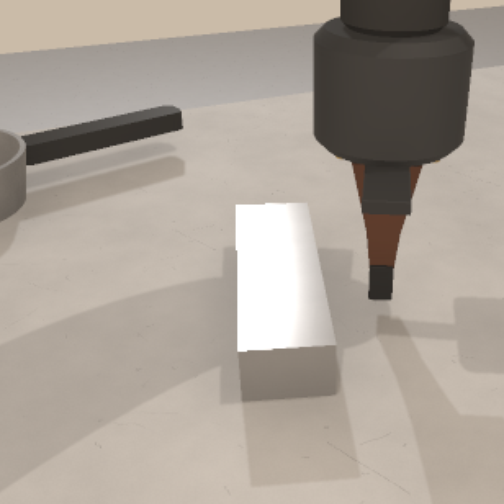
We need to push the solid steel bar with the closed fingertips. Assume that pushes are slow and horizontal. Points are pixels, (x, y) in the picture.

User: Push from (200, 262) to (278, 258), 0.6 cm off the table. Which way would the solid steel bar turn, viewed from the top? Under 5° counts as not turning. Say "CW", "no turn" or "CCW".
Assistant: CW
